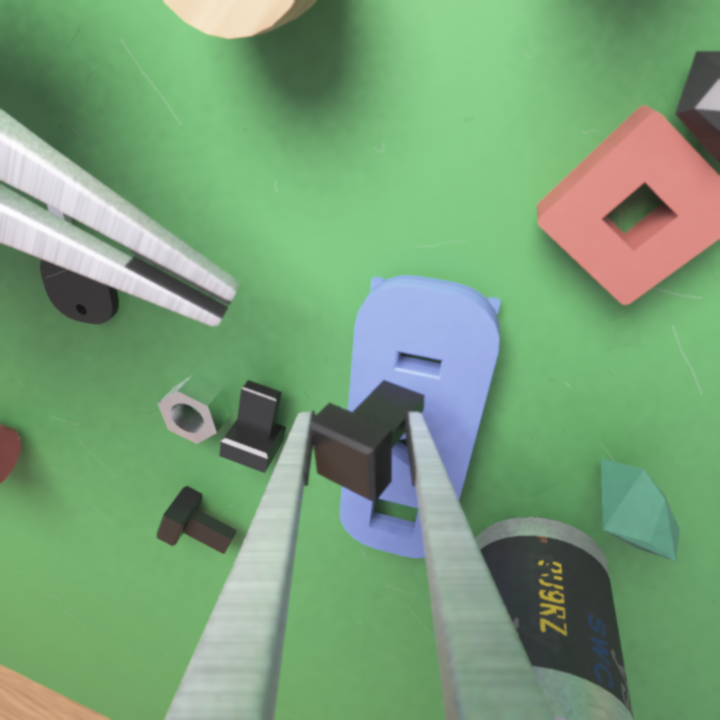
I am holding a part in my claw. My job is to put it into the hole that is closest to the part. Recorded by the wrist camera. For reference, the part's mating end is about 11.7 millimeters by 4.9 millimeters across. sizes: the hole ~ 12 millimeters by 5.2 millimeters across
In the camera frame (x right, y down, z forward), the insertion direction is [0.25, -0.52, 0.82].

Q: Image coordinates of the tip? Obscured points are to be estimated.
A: x=404, y=393

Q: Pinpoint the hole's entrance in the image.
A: x=418, y=365

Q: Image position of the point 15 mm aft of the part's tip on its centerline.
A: x=372, y=429

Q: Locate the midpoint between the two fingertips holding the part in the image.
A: x=359, y=417

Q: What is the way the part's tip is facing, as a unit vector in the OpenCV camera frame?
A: [0.56, -0.51, 0.66]

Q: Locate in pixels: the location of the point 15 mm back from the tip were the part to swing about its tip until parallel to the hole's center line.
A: x=392, y=431

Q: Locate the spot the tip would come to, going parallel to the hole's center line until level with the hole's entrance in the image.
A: x=413, y=364

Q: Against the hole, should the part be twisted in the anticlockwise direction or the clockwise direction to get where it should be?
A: clockwise

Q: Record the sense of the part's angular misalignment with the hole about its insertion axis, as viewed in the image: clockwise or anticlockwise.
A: anticlockwise

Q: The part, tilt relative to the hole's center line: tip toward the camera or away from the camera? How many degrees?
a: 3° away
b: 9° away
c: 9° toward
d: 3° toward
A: c

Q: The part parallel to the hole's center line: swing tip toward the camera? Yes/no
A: no

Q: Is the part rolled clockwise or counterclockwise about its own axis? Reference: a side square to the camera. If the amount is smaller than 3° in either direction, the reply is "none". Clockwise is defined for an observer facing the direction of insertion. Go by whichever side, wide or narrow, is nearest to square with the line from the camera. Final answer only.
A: counterclockwise

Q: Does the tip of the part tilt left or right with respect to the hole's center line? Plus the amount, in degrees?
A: 18° right

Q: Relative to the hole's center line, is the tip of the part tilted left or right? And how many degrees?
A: 18° right
